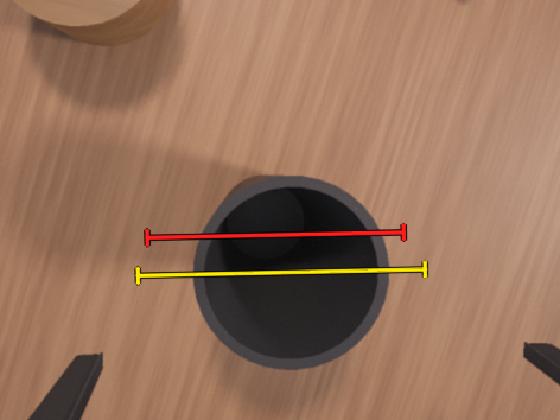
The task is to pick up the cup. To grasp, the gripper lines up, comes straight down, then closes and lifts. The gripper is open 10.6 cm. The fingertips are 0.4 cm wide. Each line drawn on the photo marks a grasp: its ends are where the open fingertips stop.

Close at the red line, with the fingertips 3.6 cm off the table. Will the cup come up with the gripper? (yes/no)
yes
